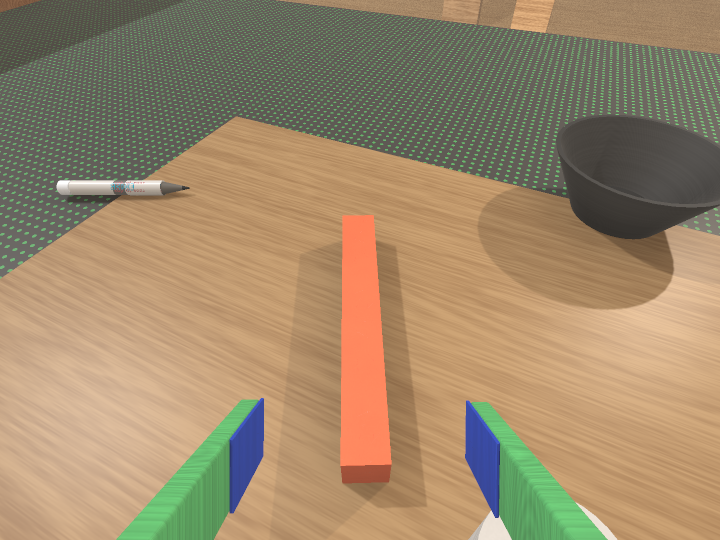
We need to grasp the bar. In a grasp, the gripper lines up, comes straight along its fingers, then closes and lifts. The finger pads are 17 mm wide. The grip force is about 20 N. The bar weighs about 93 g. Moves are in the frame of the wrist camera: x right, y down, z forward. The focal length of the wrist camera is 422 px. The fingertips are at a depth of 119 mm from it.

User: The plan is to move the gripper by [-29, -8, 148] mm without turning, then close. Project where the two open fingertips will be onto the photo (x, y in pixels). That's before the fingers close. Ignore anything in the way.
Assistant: [272, 327] and [361, 328]

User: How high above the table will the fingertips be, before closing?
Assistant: 7 mm

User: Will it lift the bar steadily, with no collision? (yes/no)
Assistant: no

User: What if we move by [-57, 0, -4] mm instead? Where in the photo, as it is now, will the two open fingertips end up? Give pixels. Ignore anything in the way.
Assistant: [52, 432] and [259, 434]

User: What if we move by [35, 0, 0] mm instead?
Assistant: [387, 426] and [589, 429]
